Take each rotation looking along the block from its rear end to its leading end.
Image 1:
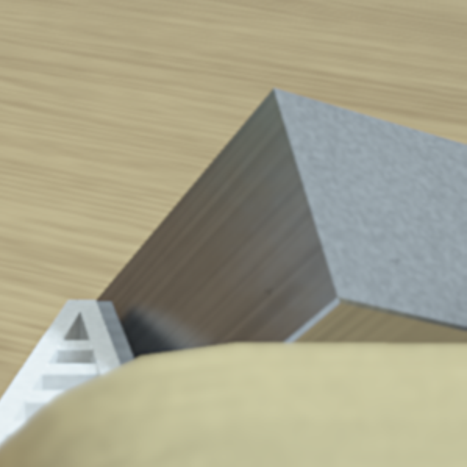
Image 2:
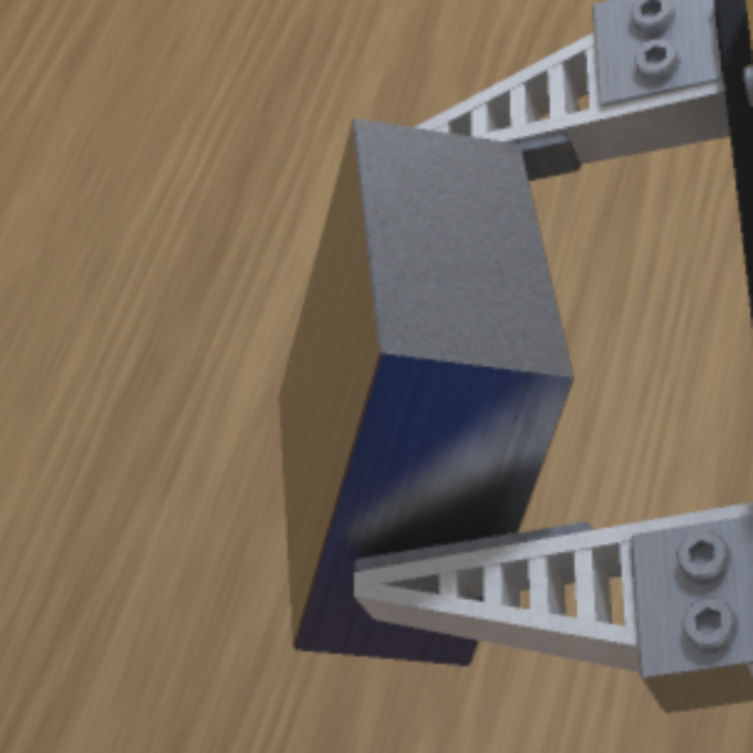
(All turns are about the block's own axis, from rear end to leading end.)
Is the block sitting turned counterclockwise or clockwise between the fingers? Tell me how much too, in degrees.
Clockwise, 20°
